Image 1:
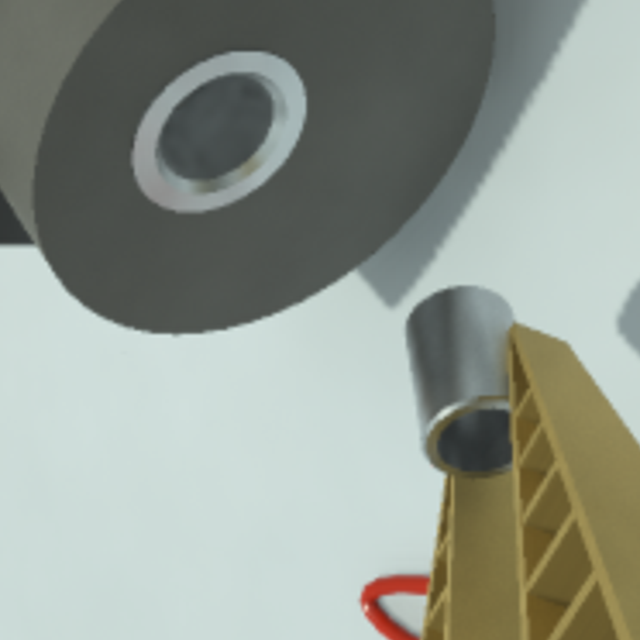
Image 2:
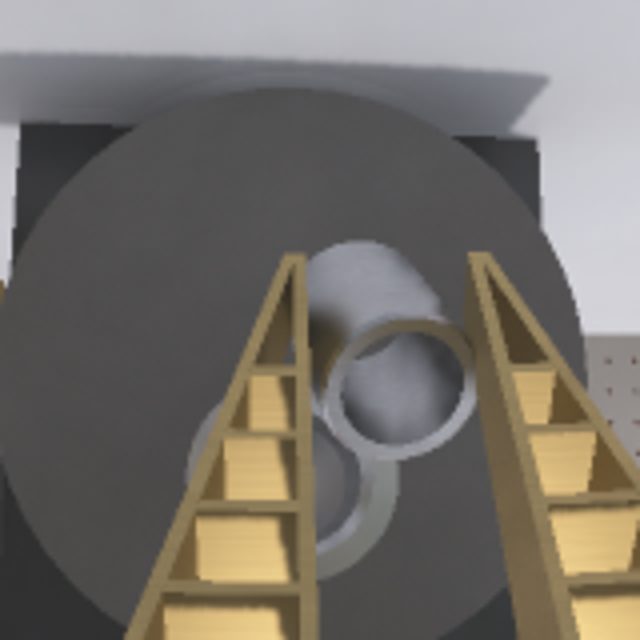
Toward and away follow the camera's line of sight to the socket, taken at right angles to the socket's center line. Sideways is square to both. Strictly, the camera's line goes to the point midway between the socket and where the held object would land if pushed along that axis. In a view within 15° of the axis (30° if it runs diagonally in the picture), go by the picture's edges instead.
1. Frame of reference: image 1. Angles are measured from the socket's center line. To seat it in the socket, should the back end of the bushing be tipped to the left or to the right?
right
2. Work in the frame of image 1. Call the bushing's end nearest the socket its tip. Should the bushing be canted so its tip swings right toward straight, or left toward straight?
Left
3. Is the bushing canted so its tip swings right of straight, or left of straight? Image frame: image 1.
Right
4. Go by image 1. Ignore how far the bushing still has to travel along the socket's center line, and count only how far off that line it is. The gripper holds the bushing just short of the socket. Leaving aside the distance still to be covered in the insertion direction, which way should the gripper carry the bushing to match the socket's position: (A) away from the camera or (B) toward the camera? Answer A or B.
B
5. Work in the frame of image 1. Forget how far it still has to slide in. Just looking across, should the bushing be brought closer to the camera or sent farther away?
closer
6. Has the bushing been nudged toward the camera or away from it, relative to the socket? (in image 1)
Away from it
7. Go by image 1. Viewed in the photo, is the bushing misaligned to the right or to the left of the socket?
Right
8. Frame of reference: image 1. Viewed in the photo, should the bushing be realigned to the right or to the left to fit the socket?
Left
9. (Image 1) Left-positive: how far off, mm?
-9 mm
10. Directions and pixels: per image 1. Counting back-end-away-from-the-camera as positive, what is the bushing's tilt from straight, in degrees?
-23 degrees
